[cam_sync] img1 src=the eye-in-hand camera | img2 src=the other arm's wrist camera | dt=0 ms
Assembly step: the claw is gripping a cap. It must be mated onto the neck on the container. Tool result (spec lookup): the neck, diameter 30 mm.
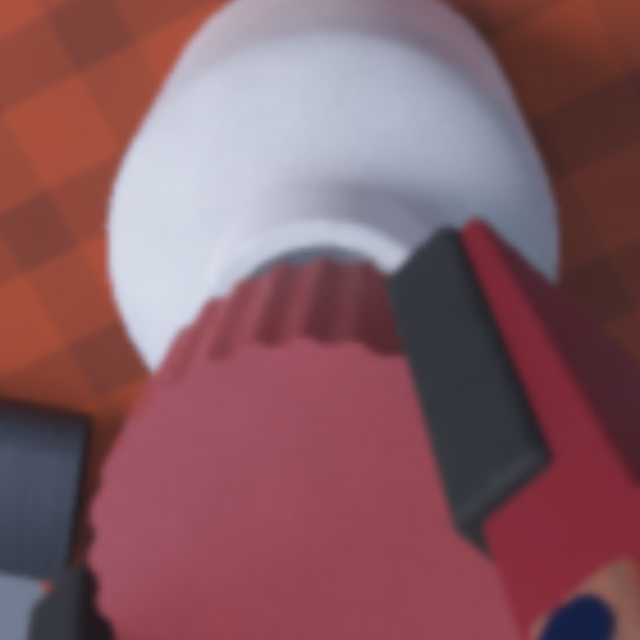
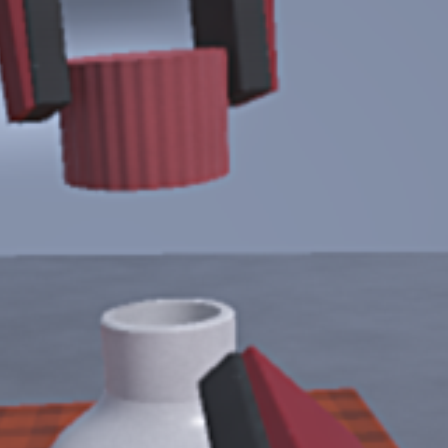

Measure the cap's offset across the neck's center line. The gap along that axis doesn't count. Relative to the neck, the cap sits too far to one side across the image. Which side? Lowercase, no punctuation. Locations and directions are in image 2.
left

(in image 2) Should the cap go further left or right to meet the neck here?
right

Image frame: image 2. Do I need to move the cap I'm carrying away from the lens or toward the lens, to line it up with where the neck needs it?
I need to move it away from the lens.

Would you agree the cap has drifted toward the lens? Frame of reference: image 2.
Yes

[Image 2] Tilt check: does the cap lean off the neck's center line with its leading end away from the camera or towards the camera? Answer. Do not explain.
Away
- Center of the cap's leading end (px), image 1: (332, 442)
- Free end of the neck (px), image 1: (324, 348)
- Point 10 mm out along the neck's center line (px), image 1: (322, 383)
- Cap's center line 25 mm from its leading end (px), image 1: (314, 558)
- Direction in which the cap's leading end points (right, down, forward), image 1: [0.15, -0.20, 0.97]
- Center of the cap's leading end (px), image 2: (146, 175)
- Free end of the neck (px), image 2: (166, 313)
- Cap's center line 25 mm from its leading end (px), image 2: (139, 56)
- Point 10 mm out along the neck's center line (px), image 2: (164, 269)
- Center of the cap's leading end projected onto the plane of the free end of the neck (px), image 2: (154, 315)
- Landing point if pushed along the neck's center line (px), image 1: (337, 322)

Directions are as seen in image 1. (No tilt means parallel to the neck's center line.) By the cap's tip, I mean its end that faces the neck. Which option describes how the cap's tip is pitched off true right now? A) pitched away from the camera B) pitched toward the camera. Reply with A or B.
A

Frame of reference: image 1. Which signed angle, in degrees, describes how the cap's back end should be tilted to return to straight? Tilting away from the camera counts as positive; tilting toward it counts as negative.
+5°
